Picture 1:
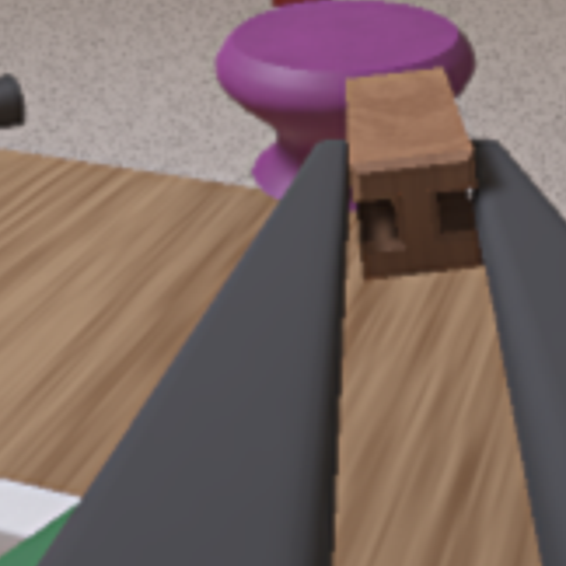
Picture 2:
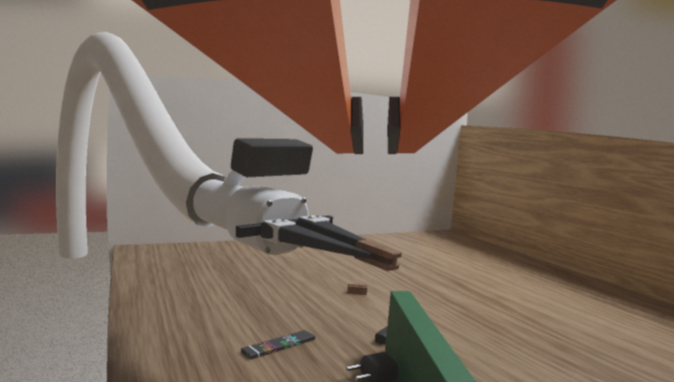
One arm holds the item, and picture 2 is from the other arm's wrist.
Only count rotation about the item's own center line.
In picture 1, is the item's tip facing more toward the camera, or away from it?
Away
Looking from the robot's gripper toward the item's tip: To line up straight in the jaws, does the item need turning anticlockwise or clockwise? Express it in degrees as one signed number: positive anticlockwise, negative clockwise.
-5
